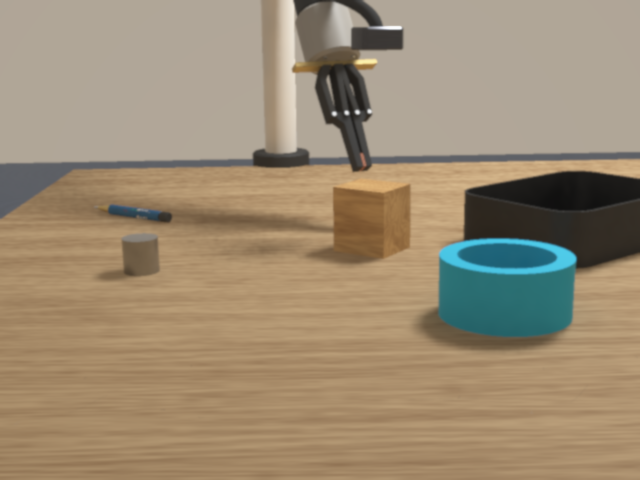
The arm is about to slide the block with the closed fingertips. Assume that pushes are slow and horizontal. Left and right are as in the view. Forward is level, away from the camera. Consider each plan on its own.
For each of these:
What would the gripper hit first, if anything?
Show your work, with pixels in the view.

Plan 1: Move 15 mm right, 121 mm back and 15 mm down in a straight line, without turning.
Path of the gripper's tip: [362, 168] to [383, 205]
Height above the table: 65 mm to 50 mm
After 55 mm, a finger hits the block at [366, 182].
Answer: The block

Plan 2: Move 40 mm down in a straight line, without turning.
Path of the gripper's tip: [362, 168] to [362, 204]
Height above the table: 65 mm to 25 mm
Nothing is in the way.
Answer: Nothing

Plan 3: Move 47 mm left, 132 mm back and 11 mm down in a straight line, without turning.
Path of the gripper's tip: [362, 168] to [319, 204]
Height above the table: 65 mm to 54 mm
After 82 mm, a finger hits the block at [349, 184].
Answer: The block
